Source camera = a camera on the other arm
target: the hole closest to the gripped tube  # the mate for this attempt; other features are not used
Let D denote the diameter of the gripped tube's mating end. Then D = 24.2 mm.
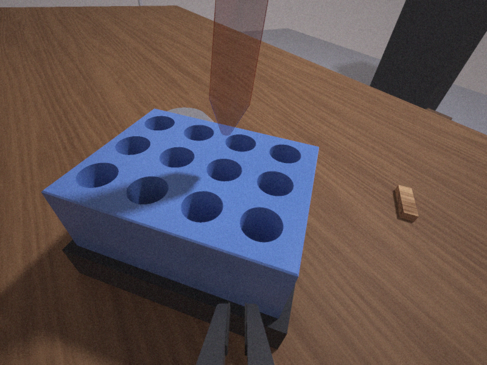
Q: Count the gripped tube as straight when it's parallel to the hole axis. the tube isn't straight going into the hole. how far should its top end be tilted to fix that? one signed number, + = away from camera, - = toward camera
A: -2°
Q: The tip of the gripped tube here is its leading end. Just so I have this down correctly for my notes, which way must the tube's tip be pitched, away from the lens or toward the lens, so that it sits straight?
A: Away
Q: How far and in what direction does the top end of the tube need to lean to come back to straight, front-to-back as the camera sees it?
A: 2° toward the camera
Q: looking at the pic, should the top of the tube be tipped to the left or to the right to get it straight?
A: left
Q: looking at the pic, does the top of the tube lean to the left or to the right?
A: right
